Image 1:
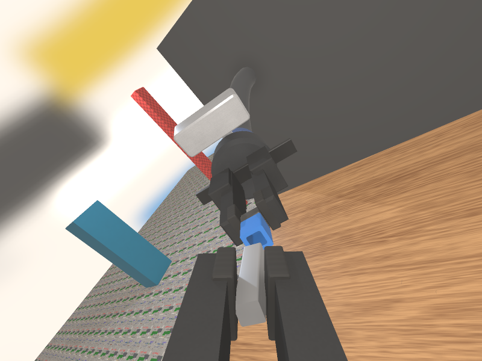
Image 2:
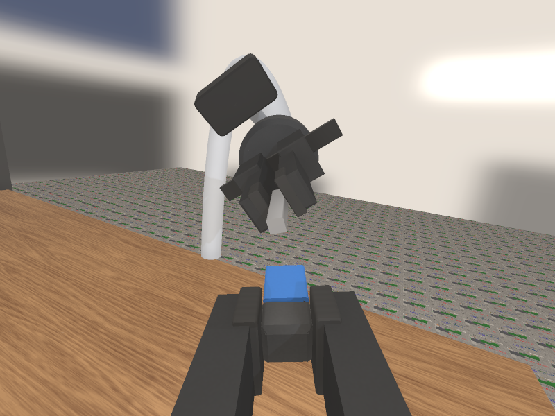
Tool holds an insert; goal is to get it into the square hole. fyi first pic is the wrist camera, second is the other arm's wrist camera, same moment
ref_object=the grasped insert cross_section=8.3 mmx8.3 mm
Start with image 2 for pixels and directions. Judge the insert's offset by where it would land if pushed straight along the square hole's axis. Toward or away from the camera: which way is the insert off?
Toward the camera
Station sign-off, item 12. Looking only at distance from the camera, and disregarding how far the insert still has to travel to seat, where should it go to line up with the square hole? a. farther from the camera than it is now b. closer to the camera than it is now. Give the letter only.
a
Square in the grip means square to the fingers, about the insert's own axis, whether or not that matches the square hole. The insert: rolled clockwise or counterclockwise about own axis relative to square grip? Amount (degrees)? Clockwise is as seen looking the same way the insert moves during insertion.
18 degrees counterclockwise
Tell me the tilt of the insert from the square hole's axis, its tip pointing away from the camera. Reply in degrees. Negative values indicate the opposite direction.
+4
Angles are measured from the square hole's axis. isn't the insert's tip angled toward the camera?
no
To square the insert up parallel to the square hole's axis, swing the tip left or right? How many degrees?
3 degrees right
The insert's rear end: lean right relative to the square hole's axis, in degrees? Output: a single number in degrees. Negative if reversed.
+3
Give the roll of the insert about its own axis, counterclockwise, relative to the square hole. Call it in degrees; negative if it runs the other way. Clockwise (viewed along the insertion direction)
-11
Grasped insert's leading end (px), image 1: (255, 252)
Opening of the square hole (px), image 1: (256, 240)
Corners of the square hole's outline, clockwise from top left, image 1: (245, 238), (259, 230), (267, 243), (253, 250)
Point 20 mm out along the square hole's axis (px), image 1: (258, 261)
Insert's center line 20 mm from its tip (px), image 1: (252, 282)
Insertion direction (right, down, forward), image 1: [0.02, -0.28, 0.96]
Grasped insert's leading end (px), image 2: (276, 226)
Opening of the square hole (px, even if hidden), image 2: (285, 280)
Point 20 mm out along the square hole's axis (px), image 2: (284, 252)
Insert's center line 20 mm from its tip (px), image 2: (279, 206)
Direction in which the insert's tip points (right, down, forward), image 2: [-0.07, 0.46, -0.88]
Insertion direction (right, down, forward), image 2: [-0.01, 0.40, -0.92]
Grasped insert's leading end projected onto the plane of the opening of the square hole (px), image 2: (275, 259)
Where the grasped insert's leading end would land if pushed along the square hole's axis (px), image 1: (253, 224)
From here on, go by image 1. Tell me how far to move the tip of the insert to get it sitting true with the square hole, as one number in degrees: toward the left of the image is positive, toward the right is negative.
5°
